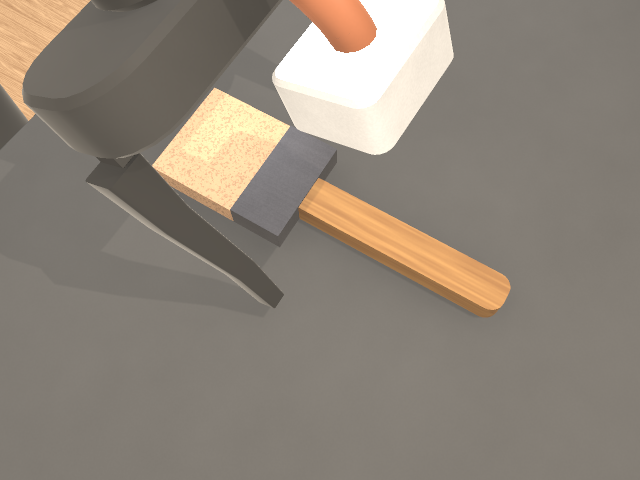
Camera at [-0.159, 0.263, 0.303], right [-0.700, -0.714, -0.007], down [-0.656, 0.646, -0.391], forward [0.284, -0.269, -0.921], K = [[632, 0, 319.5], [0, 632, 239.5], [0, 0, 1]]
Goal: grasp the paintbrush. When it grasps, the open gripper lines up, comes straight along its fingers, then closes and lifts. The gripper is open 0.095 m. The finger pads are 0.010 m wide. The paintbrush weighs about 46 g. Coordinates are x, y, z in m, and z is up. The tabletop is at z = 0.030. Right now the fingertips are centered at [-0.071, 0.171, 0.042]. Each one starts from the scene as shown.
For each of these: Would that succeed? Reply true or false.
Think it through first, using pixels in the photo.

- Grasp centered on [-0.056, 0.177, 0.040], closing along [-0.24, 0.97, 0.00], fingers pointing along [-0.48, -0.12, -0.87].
Open fingertips: [243, 278] and [352, 122]
Their height above the table: 0.010 m
Way in: clear.
The fingers overlap it by 0.006 m from their tips.
Width at the pads: 0.052 m
Once gripped, the pads press on it head-on.
Weight: about 46 g
Center of mass: [301, 193]
The pads can hold that.
Answer: true

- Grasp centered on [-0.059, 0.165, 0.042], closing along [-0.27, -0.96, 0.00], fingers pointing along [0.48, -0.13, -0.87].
Open fingertips: [232, 227] and [410, 139]
Their height above the table: 0.012 m
Way in: clear.
The fingers overlap it by 0.004 m from their tips.
They meet a corner or a slope.
That's too steep for friction to hold.
Answer: false
